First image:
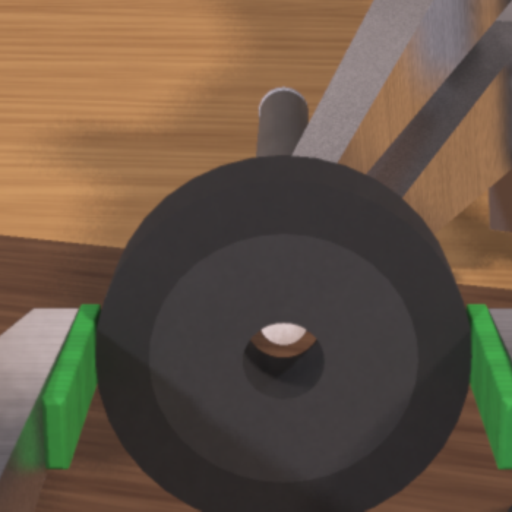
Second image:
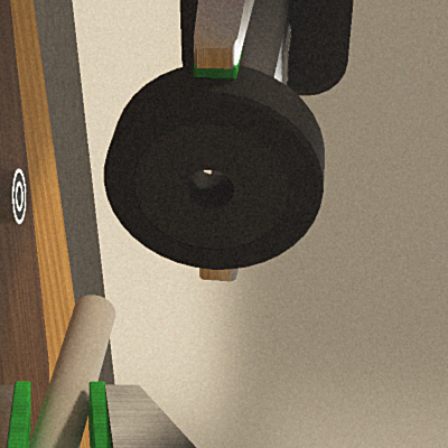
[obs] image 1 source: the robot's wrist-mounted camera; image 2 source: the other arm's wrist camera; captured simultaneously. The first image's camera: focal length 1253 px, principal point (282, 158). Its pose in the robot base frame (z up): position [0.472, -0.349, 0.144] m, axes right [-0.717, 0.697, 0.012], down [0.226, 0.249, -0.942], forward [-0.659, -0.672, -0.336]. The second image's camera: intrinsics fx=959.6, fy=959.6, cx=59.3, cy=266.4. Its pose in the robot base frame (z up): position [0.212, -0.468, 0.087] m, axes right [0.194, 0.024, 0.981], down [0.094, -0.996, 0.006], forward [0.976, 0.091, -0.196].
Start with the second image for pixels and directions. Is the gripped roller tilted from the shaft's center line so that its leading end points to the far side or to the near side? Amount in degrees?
0 degrees
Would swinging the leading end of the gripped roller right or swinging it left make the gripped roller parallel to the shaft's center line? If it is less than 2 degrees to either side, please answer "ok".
ok
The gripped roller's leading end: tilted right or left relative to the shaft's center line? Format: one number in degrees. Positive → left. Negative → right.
0
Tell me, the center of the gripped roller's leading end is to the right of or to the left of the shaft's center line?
Right
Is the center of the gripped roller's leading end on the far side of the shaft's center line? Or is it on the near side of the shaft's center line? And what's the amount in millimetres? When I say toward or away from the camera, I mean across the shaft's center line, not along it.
Near side, 3.2 mm
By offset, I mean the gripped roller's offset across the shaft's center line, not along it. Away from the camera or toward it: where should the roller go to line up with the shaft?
Away from it
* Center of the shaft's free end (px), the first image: (283, 322)
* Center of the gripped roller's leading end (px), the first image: (283, 322)
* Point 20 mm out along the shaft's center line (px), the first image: (283, 384)
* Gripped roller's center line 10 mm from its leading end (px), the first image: (283, 359)
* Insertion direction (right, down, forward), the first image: [0.00, -0.26, 0.97]
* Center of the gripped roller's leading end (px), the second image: (210, 189)
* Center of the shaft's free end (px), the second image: (95, 310)
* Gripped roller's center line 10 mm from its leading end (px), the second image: (216, 158)
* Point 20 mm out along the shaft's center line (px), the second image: (118, 231)
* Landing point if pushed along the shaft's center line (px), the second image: (184, 317)
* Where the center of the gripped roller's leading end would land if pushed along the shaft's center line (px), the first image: (283, 227)
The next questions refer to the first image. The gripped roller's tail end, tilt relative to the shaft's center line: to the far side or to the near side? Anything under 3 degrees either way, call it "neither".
neither
